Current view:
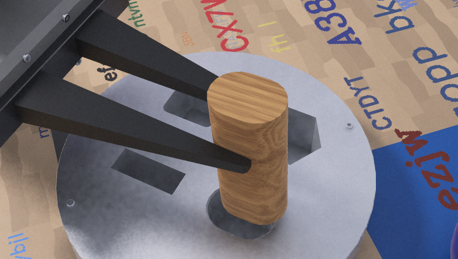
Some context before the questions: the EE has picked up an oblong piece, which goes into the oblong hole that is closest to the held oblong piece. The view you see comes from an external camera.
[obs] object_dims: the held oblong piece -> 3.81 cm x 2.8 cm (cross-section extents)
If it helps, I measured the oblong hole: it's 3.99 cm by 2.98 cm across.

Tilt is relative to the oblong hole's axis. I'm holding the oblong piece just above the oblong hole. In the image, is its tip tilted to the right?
Yes

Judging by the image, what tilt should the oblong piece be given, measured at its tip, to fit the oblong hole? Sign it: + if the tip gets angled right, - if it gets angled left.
-3°

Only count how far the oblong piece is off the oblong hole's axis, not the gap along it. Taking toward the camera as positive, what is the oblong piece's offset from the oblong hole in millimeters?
-1.6 mm

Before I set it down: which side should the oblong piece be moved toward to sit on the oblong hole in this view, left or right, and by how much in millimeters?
Left, 7.1 millimeters

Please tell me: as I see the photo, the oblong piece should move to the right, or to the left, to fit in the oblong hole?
To the left
